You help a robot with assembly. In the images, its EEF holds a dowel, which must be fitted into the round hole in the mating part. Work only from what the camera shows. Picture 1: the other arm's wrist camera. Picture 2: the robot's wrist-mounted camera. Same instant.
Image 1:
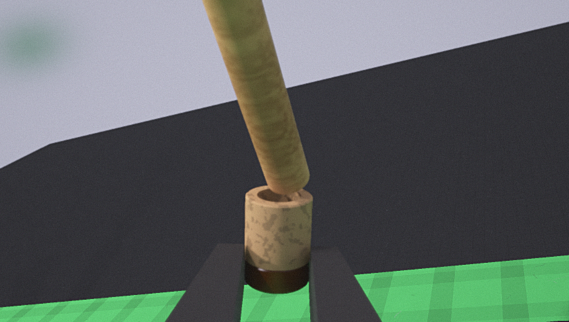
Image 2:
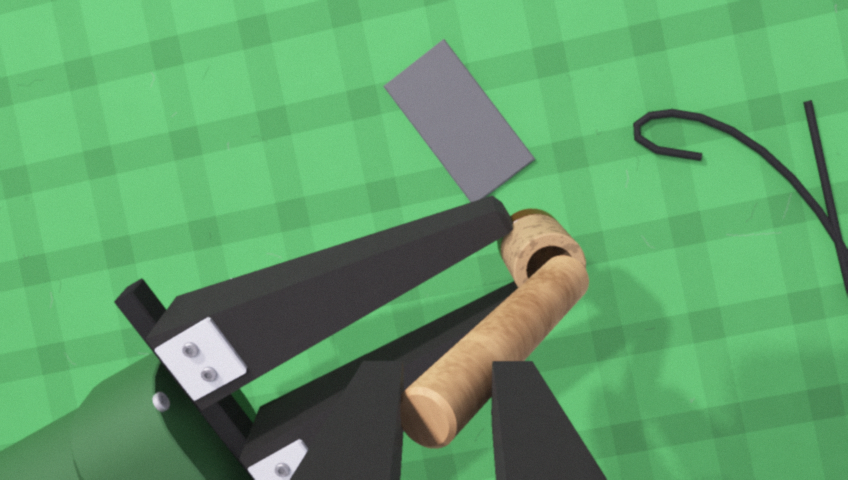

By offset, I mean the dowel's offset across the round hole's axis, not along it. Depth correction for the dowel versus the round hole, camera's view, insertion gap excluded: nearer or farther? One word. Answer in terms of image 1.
nearer

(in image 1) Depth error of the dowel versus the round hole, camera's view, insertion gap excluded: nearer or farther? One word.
farther

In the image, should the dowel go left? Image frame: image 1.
Yes

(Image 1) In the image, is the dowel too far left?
No

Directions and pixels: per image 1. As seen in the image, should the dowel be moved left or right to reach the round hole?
Left

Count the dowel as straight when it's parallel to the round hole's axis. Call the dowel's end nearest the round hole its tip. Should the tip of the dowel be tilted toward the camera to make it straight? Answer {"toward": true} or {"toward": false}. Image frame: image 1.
{"toward": true}

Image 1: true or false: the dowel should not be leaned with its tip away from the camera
true

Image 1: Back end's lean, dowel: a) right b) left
b
